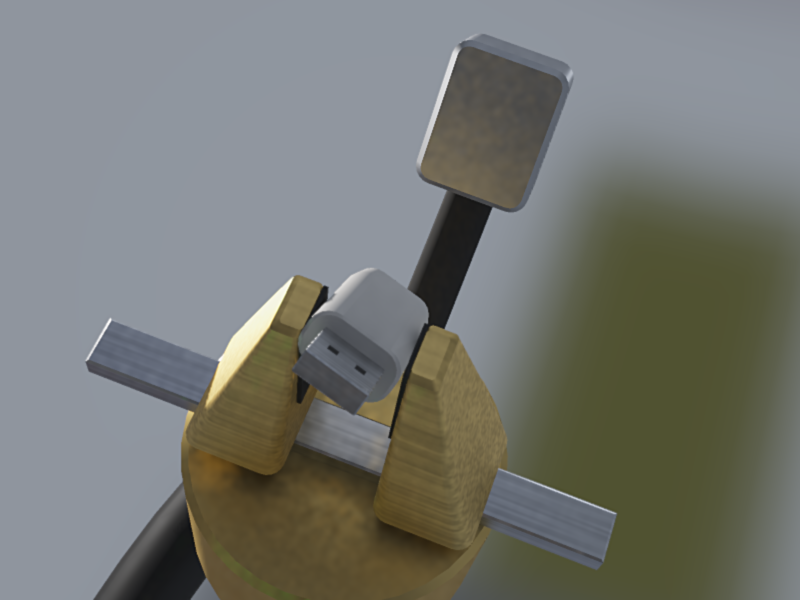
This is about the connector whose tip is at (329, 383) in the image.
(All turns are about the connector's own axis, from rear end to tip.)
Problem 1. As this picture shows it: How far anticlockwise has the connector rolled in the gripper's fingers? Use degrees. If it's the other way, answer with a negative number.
-17
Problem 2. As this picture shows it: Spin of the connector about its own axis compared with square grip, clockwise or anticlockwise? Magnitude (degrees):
clockwise, 17 deg
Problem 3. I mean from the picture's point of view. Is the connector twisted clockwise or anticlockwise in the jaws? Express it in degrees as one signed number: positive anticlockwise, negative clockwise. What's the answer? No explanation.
-17
